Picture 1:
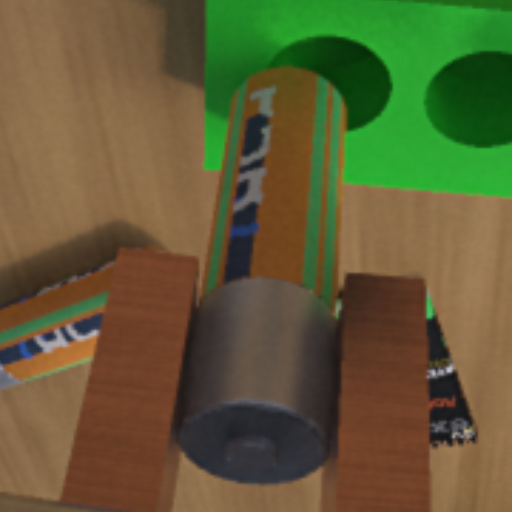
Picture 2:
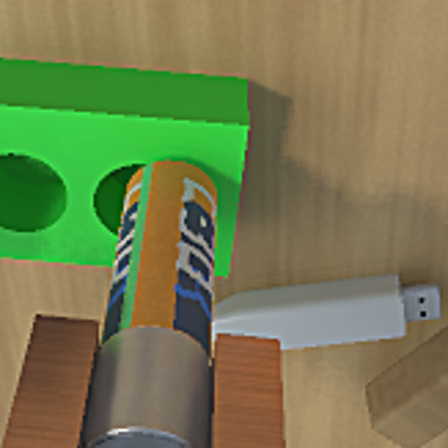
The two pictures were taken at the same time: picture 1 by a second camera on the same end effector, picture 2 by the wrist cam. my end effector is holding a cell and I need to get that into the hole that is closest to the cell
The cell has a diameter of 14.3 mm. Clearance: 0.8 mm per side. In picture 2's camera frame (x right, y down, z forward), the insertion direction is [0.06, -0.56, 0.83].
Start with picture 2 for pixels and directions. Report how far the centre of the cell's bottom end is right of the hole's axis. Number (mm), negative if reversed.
4.5
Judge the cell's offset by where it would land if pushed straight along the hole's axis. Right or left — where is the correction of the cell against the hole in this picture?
Left
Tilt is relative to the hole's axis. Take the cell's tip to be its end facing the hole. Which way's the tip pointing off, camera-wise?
Toward the camera.
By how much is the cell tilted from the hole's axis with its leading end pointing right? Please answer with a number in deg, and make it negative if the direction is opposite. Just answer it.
0
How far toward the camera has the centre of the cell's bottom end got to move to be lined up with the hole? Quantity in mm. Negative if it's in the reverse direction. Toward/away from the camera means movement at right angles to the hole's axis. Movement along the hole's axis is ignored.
-3.6
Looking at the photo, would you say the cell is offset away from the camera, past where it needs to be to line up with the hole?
No
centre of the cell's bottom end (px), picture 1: [288, 111]
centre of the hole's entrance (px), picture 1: [328, 86]
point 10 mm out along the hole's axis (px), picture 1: [323, 141]
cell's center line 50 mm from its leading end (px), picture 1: [253, 448]
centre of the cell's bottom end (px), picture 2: [171, 195]
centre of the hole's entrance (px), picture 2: [142, 204]
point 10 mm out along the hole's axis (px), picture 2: [136, 243]
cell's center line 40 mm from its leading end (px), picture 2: [150, 399]
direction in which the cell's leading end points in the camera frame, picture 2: [0.07, -0.59, 0.81]
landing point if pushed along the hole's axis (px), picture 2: [172, 189]
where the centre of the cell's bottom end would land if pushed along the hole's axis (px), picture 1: [289, 103]
